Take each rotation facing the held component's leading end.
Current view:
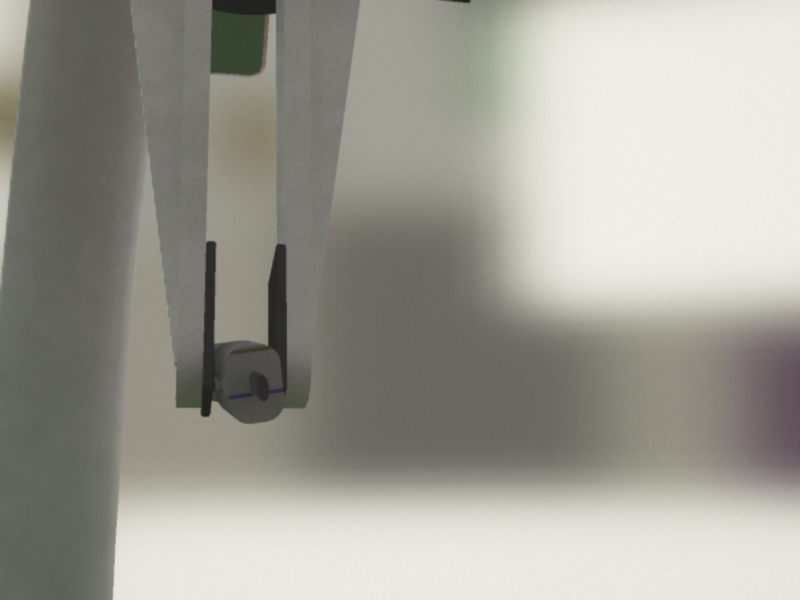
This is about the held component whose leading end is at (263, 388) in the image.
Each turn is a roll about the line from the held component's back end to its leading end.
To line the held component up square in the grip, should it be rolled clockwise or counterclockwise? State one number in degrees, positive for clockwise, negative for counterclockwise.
+8
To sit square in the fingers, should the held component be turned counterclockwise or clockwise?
clockwise
